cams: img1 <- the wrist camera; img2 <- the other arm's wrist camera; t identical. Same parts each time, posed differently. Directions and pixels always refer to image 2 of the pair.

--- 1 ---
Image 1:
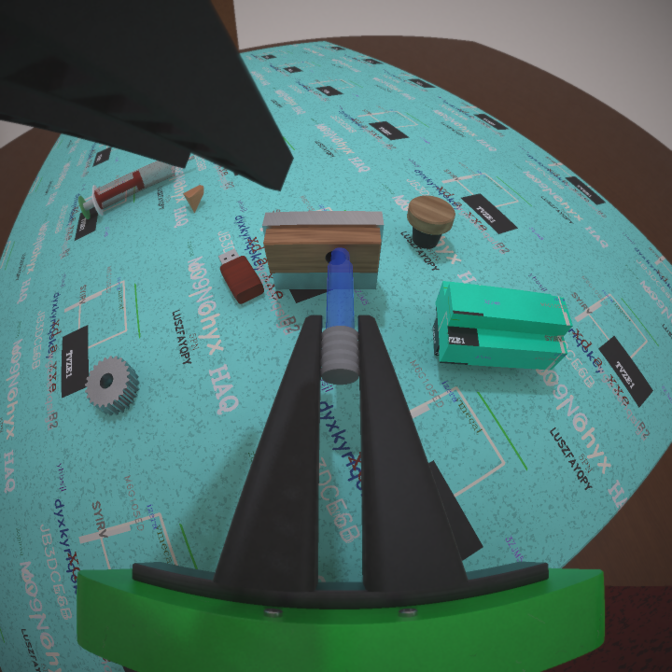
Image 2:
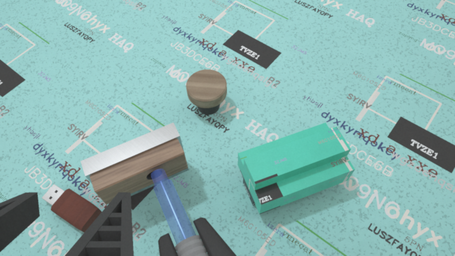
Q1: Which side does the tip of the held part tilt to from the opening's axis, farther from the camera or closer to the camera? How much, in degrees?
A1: 0.0°
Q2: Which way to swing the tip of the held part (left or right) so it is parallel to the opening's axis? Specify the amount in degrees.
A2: 0.0°
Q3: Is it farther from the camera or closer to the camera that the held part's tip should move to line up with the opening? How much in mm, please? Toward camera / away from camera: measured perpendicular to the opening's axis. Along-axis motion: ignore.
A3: Farther, 4.5 mm
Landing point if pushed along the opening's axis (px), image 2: (156, 170)
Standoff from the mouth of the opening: 1.8 mm

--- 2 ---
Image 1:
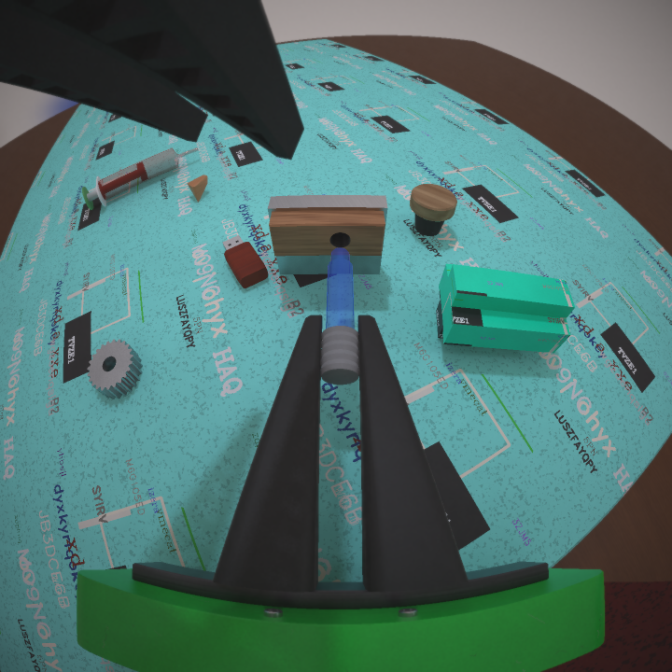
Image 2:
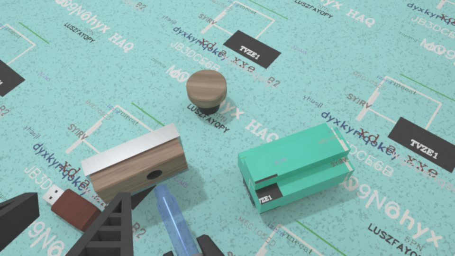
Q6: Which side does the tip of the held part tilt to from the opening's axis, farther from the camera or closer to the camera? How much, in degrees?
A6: 0.0°
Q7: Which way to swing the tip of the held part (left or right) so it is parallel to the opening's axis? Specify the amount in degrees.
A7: 0.0°
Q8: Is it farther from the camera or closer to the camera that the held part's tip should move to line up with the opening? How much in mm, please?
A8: 0.0 mm
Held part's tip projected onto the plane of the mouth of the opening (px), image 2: (154, 174)
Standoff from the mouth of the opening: 9.7 mm
